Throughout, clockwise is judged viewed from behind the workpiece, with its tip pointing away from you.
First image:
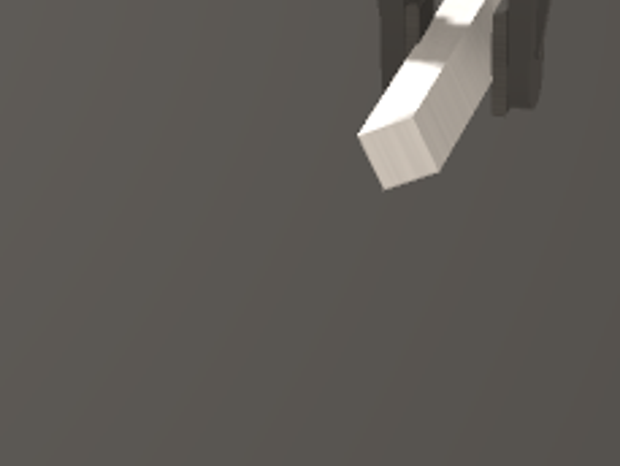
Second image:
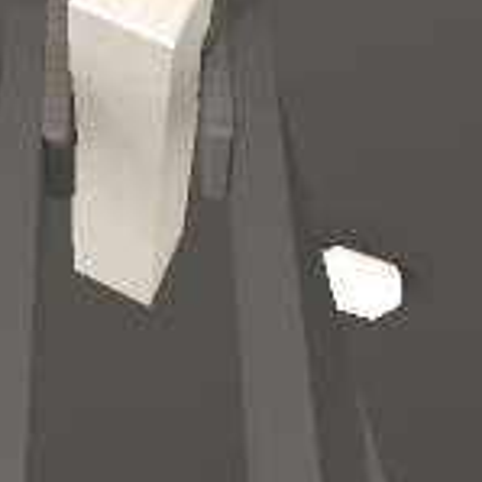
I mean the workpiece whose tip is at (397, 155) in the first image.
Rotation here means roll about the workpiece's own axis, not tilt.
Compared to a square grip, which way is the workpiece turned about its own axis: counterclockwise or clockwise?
clockwise

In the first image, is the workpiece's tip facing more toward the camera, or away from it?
toward

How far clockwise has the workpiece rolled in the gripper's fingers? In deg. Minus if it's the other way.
+25
